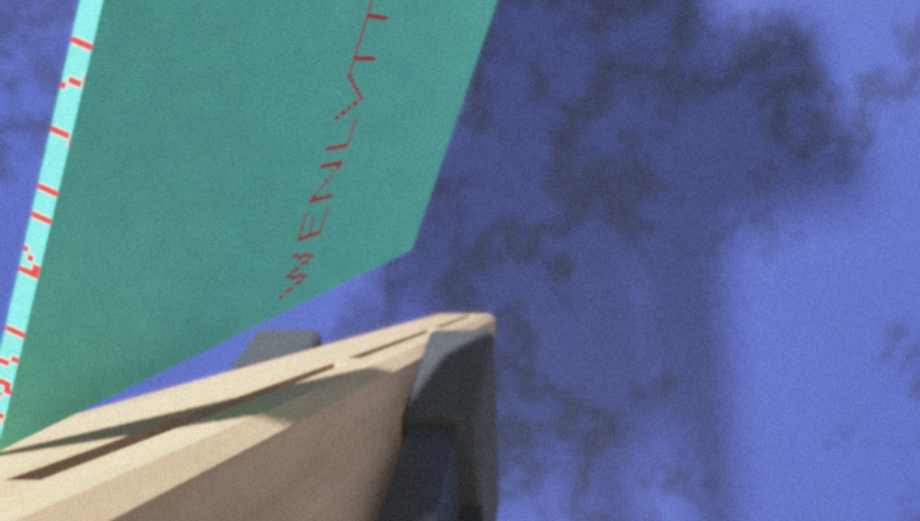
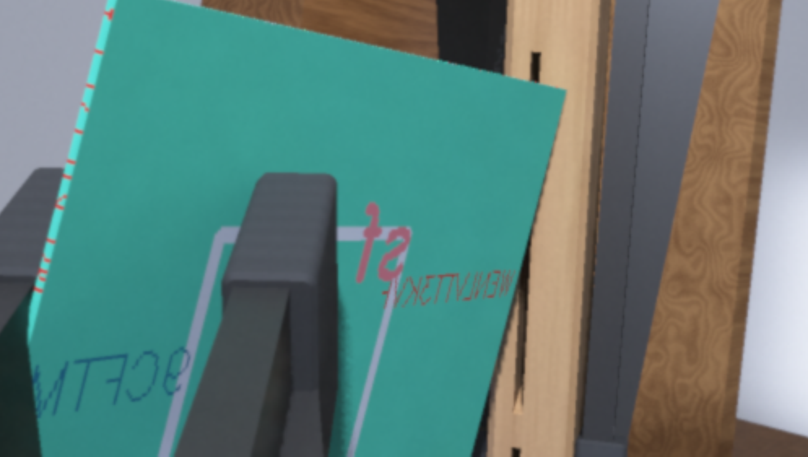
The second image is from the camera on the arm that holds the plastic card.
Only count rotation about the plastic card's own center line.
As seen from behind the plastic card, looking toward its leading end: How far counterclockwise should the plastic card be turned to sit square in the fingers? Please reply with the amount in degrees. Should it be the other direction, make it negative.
+16
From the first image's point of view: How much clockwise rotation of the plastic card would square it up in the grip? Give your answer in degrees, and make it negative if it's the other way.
-16
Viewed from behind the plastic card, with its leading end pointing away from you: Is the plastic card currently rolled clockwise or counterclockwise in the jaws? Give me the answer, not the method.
clockwise
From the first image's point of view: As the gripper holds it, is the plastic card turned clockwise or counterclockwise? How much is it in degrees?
16 degrees clockwise
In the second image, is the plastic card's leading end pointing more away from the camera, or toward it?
away
